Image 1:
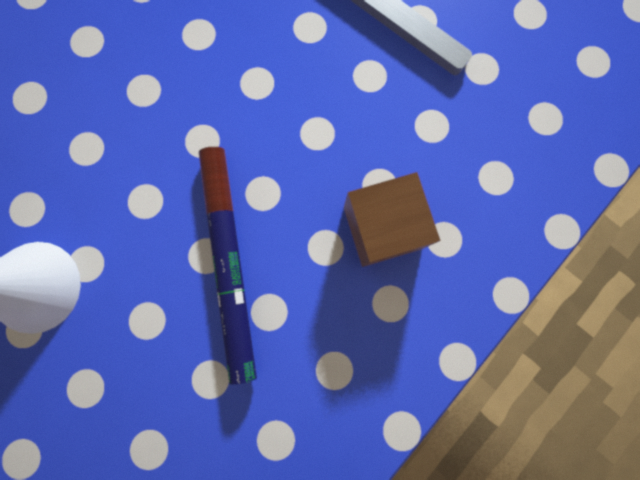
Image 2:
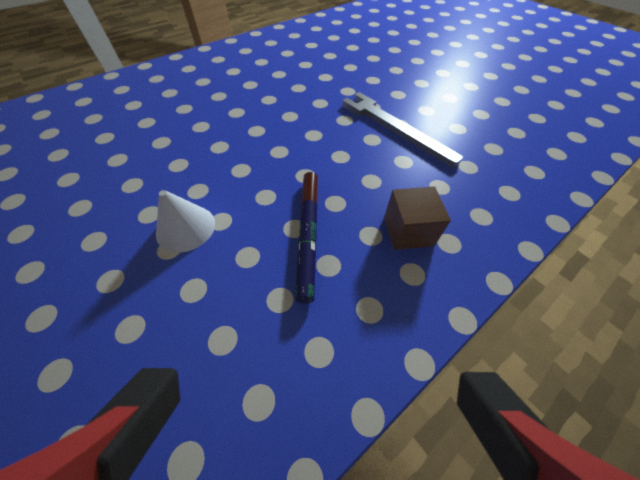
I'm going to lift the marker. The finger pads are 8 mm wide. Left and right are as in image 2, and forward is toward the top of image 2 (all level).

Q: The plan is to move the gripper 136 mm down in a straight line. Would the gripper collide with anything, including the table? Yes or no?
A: Yes
